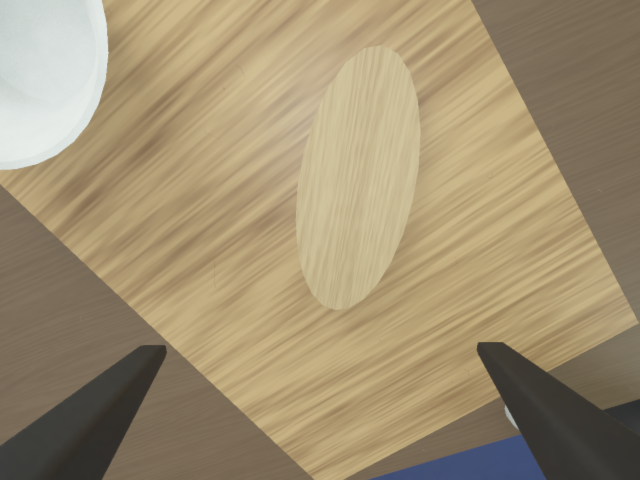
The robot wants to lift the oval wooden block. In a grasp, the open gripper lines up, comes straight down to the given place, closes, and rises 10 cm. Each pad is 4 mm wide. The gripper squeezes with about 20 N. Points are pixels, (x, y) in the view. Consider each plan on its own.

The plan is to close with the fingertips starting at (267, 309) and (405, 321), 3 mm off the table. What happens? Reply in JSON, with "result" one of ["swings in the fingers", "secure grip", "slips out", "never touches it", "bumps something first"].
{"result": "never touches it"}

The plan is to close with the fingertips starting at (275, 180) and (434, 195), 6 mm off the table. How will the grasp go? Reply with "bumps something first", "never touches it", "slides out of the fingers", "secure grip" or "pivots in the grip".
secure grip

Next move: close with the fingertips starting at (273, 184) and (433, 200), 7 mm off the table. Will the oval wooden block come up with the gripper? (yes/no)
yes

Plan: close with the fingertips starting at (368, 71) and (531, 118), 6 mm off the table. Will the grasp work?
No.

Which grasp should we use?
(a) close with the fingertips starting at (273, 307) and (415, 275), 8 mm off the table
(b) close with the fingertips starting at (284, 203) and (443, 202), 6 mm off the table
(b)

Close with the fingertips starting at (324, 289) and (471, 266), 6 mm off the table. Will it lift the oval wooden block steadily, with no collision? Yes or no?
No

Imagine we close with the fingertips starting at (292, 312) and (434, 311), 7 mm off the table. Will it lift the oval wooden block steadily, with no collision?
No.

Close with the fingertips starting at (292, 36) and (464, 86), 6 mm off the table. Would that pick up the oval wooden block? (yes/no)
no

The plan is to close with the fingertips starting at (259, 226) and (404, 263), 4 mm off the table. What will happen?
It's held firmly, and lifts cleanly.

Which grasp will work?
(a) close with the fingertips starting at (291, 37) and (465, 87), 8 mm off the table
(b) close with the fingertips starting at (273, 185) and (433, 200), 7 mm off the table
(b)
